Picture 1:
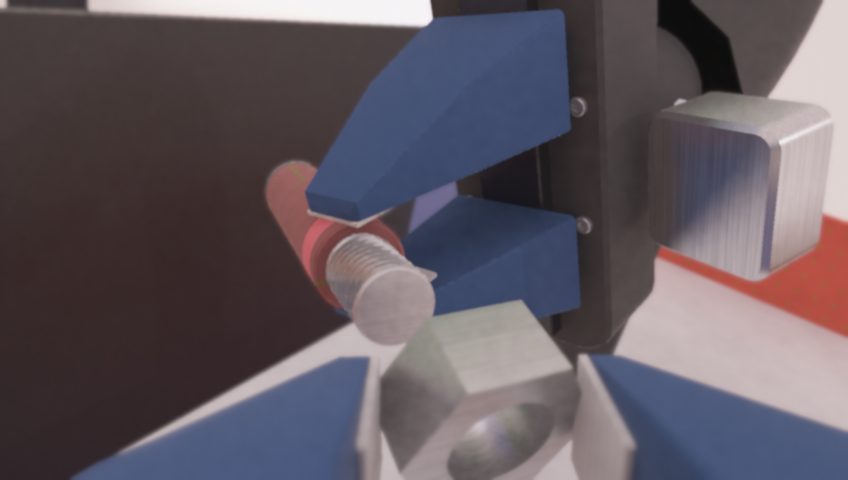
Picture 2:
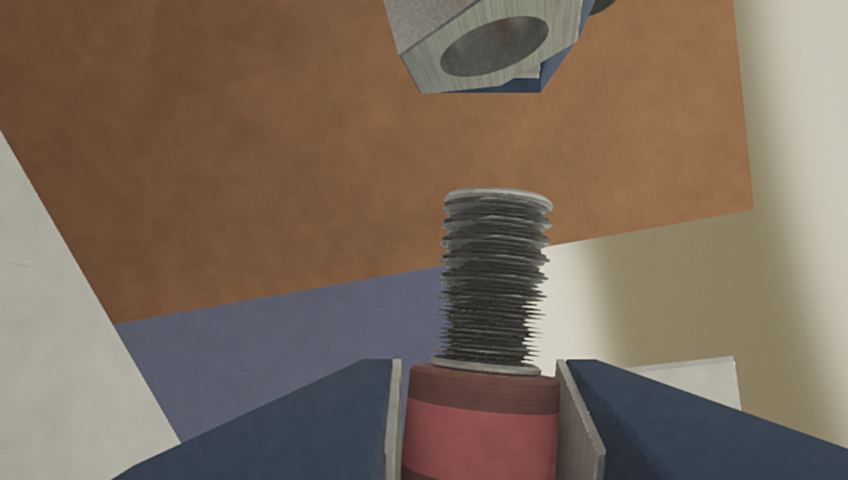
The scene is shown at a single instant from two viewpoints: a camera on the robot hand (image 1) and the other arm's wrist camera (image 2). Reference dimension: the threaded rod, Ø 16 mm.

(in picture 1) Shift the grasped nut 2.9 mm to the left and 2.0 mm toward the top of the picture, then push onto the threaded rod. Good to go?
Not yet. Swing the grasped nut's back end 3° to the left and 20° toward the top of the picture, pivoting on its leading end. Then make that move, and push it straight on.
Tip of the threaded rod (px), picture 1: [396, 308]
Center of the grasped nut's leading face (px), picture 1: [459, 370]
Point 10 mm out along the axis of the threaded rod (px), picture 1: [415, 330]
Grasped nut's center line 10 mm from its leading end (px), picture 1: [490, 423]
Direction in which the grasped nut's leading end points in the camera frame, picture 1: [-0.37, -0.58, 0.73]
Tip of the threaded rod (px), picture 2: [498, 199]
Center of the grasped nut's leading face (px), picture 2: [493, 48]
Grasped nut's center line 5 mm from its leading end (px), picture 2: [484, 18]
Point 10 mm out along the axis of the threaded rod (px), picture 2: [503, 132]
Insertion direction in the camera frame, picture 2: [-0.09, 0.98, -0.15]
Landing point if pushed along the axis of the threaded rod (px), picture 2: [481, 193]
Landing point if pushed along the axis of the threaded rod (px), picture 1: [411, 316]
